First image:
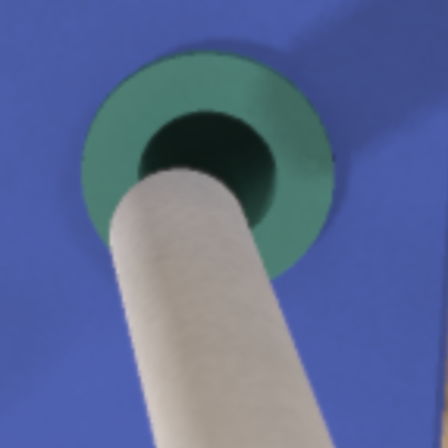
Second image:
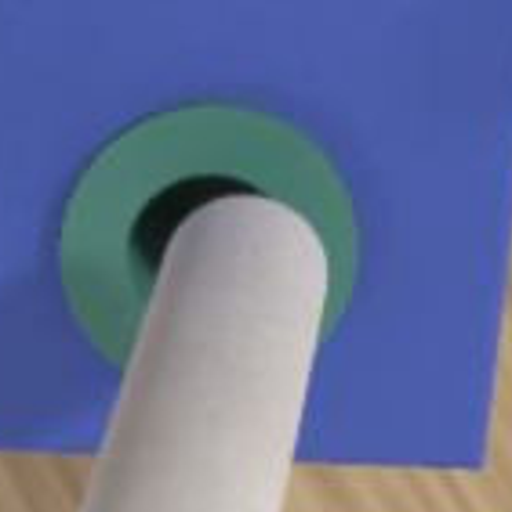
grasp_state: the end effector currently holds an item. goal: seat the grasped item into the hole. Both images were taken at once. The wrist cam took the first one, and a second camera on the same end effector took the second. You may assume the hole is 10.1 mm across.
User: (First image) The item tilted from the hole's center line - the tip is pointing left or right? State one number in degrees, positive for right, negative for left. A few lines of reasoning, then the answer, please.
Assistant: Tip at (178, 236)
30 mm back along its center line: (229, 403)
If it were straight, that would be at (167, 425)
The difference has a component of 61.4 px right
At about 16.95 px/mm, that's 61.4 / 16.95 = 3.6 mm
Its rear end leans asin(3.6 / 30) = 7° that way, so its tip points left
Final answer: -7
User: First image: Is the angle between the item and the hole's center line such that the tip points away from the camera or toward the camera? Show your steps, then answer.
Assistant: If it were straight, the item would be seen about 22° from end-on
It's seen about 20° from end-on
Its rear end leans 22 - 20 = 2° toward the camera, so its tip points away from the camera
Final answer: away
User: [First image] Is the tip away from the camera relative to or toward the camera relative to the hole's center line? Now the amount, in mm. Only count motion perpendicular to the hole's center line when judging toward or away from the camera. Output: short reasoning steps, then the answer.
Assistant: The first image: tip at (178, 236), hole at (207, 178)
The second image: tip at (245, 275), hole at (208, 255)
Let g be the gap along the axis, d the offset away from the first image's camera, and s the offset to the right in the first image
s ≈ -1.9 mm
In the first image it looks 4.1 mm out along the axis: 0.35 g + 0.94 d + 0.01 s = 4.1
In the second image it looks 1.2 mm out along the axis: 0.33 g - 0.93 d - 0.13 s = 1.2
Solving: g = 7.4 mm, d = 1.6 mm
Final answer: 1.6 mm away
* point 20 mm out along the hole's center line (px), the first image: (204, 286)
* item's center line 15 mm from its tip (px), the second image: (216, 381)
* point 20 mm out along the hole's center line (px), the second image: (213, 379)
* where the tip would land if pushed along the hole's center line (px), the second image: (242, 232)
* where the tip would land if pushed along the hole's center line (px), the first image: (180, 198)
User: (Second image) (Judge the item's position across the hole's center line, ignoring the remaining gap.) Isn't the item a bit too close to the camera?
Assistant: Yes
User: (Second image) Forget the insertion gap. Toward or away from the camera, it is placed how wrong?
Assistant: Too much toward the camera
